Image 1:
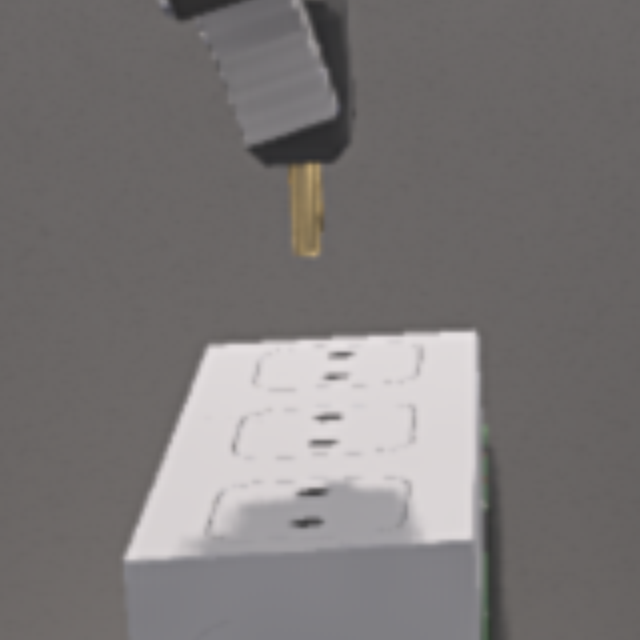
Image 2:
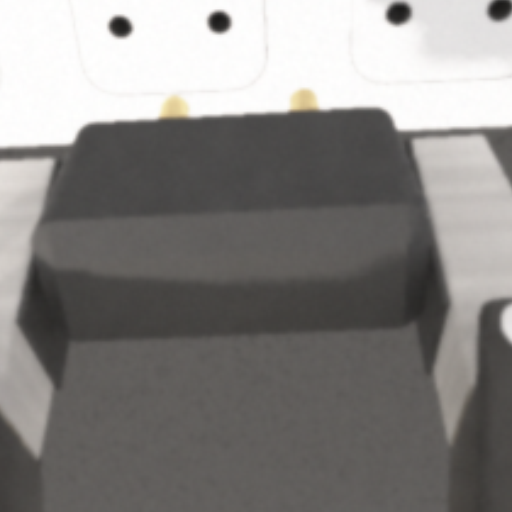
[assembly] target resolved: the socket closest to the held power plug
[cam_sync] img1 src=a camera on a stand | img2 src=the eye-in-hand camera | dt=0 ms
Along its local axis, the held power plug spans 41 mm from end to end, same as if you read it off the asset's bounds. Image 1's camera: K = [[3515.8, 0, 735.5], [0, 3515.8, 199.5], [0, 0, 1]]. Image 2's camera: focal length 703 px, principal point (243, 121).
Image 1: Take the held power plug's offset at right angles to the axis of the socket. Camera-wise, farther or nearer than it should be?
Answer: Nearer
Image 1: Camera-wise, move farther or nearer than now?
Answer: Farther
